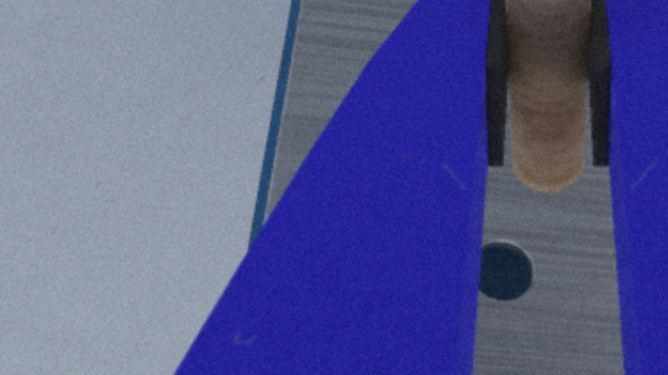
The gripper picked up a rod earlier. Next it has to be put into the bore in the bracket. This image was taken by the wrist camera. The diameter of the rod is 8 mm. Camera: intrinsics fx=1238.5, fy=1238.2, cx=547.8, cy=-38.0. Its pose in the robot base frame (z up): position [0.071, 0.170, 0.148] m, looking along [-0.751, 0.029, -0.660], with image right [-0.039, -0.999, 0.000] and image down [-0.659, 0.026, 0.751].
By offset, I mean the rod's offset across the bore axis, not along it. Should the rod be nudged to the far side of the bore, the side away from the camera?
Yes

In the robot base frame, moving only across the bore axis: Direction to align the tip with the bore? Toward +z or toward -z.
-z

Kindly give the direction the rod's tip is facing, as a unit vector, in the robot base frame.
[-1.00, 0.04, 0.00]

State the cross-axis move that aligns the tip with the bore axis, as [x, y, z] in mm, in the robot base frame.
[0.0, -0.1, -3.3]

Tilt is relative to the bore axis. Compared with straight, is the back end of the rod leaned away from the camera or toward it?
Toward the camera

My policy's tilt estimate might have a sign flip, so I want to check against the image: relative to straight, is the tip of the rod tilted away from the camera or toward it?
The tip is tilted away from the camera.

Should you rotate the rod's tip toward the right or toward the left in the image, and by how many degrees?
Toward the left, 10°

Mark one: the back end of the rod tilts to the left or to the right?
left
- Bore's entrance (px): x=502, y=269
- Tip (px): x=548, y=160
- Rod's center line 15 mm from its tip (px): x=548, y=80
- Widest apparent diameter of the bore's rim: 64 px
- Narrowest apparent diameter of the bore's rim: 57 px
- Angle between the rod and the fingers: 67°
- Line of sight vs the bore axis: 29°
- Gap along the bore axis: 32 mm
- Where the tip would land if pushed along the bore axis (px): x=501, y=292
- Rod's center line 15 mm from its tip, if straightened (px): x=576, y=81
